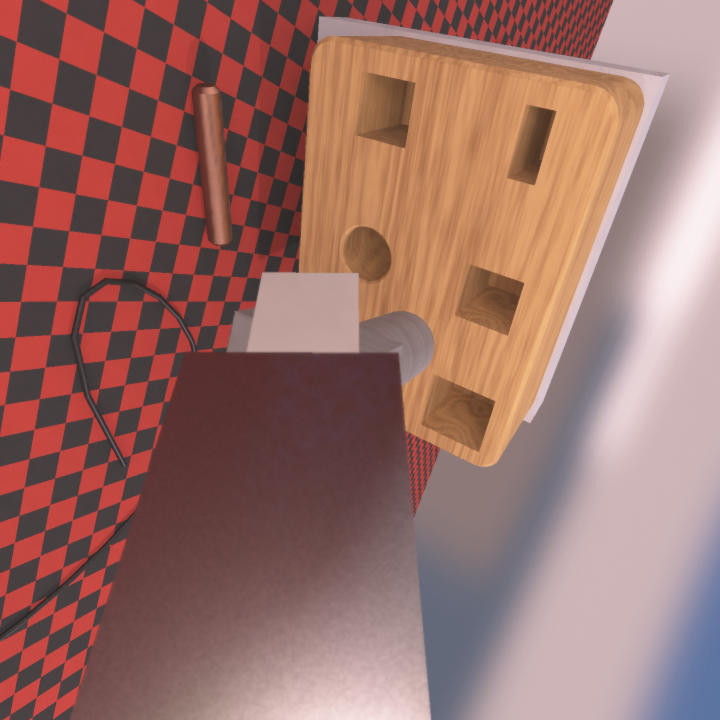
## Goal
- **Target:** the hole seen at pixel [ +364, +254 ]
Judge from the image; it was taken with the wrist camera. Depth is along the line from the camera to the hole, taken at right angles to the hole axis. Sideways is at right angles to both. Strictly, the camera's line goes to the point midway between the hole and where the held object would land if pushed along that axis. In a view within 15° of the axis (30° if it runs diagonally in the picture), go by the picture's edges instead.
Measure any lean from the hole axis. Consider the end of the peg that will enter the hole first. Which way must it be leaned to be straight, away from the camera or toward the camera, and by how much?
Toward the camera, 19°

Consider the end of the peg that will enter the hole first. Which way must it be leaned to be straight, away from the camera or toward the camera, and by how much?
Toward the camera, 19°

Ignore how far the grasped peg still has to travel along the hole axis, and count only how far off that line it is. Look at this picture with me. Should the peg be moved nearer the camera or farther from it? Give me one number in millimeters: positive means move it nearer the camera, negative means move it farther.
-22.3 mm

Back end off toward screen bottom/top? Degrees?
Toward screen top, 8°

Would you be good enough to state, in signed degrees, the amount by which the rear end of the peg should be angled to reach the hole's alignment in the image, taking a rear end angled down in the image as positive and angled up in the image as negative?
+8°

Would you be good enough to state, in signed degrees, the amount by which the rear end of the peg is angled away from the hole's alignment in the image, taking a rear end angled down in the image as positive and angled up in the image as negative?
-8°

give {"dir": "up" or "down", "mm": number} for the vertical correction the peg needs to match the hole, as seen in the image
{"dir": "up", "mm": 33.4}
